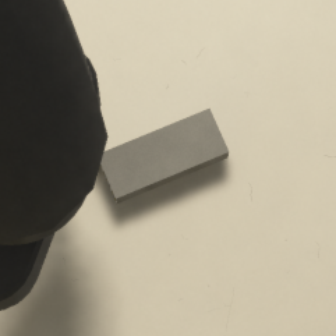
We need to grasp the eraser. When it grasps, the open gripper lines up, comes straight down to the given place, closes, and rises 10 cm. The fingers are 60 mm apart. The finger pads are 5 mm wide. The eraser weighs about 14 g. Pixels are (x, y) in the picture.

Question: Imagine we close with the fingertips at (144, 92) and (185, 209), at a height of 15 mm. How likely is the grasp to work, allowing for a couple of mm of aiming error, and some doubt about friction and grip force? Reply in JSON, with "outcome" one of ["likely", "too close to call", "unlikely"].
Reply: {"outcome": "unlikely"}
